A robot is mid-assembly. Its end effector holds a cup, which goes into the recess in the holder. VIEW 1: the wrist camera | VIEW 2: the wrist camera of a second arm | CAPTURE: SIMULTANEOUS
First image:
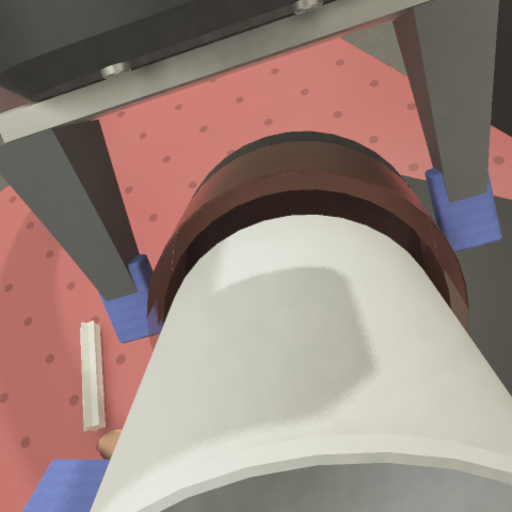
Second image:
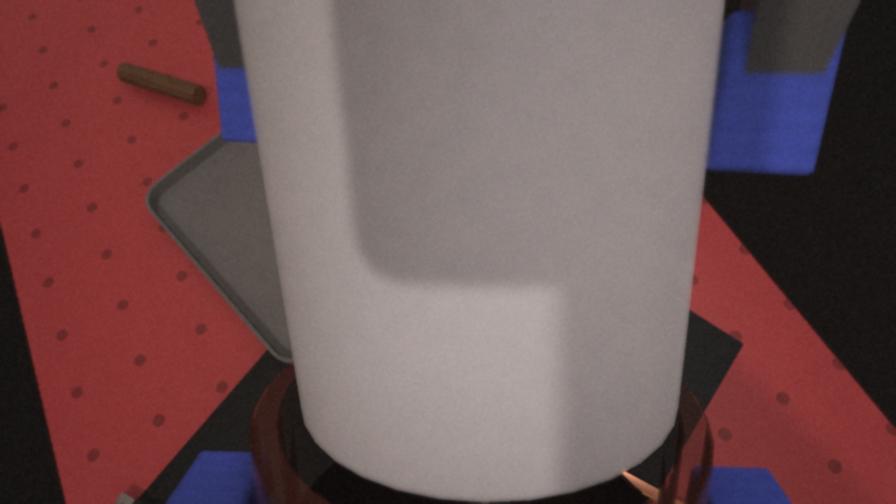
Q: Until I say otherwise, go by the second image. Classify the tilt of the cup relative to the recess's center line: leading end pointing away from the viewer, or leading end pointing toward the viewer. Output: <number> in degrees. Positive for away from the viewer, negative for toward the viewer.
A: -1
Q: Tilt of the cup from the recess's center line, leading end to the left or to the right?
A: right
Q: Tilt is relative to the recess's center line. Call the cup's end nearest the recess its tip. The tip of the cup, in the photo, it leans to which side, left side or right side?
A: right
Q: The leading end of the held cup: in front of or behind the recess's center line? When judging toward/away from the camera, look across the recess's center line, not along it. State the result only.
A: behind
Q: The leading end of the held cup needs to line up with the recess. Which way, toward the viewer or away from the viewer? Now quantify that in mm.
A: toward, 3.0 mm
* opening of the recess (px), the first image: (306, 327)
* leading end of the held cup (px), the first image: (305, 345)
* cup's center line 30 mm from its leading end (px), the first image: (317, 454)
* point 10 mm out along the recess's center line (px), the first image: (308, 356)
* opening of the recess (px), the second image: (475, 389)
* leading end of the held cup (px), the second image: (483, 373)
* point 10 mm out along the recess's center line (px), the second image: (476, 328)
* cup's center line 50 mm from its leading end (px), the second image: (473, 23)
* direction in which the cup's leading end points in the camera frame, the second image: [0.05, 0.96, 0.27]
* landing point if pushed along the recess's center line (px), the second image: (483, 379)
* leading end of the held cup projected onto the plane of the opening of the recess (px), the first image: (304, 342)
